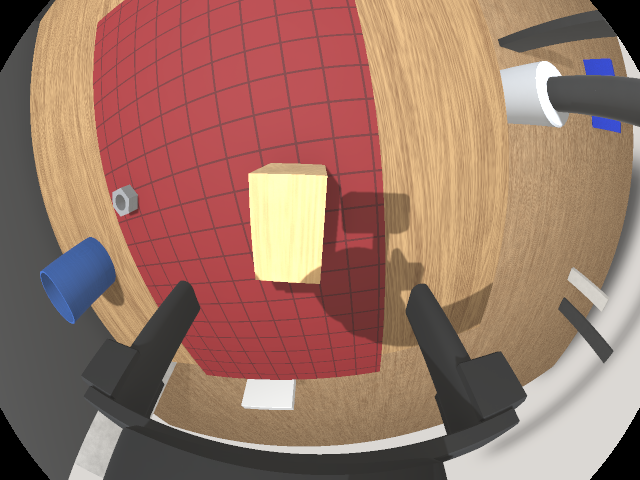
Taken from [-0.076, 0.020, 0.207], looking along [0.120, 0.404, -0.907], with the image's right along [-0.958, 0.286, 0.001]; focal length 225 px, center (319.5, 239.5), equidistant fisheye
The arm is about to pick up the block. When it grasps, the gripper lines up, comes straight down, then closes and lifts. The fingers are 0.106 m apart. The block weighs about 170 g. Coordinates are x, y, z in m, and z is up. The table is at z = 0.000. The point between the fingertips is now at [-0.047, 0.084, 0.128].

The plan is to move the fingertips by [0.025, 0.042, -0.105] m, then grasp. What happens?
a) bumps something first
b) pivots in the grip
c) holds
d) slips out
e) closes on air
e

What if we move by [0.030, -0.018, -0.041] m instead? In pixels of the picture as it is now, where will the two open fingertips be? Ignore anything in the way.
[179, 245] and [335, 246]

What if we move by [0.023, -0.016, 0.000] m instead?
[153, 279] and [355, 288]
